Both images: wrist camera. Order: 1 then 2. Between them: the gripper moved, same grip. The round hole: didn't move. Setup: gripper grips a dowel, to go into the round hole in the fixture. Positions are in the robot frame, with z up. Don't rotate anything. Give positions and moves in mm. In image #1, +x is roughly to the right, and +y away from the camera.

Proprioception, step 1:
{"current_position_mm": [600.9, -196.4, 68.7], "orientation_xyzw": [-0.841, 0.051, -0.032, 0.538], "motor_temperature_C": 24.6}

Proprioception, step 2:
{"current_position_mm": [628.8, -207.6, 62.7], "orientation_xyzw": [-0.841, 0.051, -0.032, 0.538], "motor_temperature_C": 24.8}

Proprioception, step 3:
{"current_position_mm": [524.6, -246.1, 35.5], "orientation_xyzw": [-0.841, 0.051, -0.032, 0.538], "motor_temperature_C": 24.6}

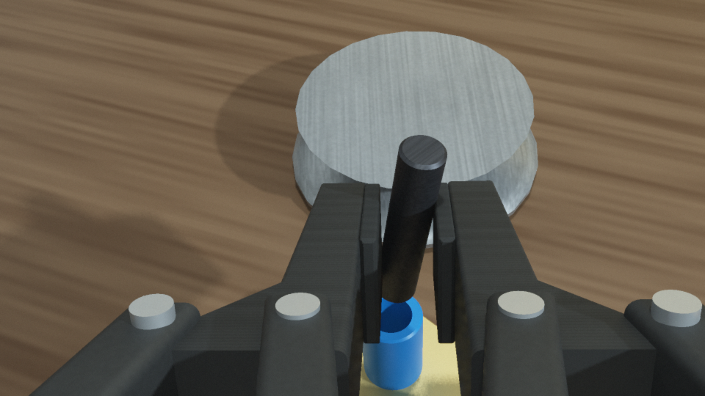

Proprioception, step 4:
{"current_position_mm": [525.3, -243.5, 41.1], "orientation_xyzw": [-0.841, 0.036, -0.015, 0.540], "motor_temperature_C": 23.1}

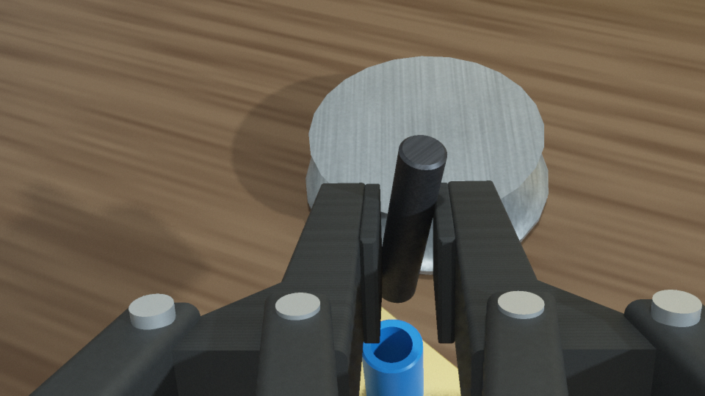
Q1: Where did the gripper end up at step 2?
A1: [628.8, -207.6, 62.7]
